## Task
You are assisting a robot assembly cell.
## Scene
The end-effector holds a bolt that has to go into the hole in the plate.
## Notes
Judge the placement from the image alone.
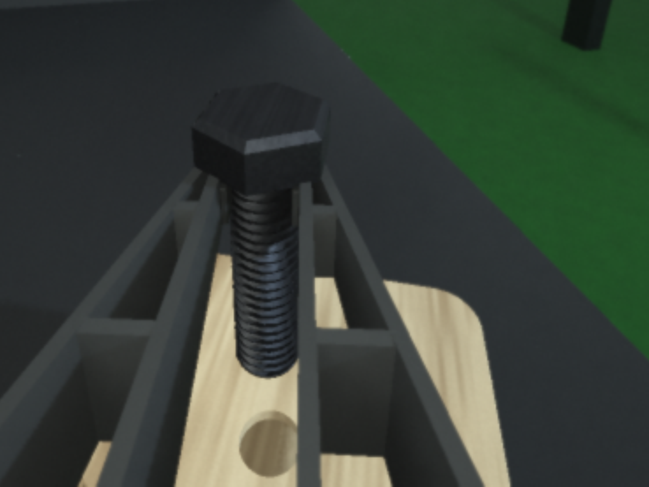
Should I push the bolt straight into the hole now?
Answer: Yes. It's lined up and straight, so guide it straight in.
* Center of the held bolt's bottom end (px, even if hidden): [267, 350]
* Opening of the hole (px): [270, 441]
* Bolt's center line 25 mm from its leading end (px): [266, 271]
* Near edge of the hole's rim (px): [270, 477]
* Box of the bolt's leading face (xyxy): [238, 324, 297, 378]
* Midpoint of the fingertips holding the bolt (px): [265, 158]
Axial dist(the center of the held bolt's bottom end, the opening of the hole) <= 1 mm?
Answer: No
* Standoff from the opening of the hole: 0.0345 m
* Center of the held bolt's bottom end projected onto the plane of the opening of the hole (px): [269, 441]
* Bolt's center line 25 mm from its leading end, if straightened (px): [266, 271]
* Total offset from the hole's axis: 0.0002 m
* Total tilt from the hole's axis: 0 degrees
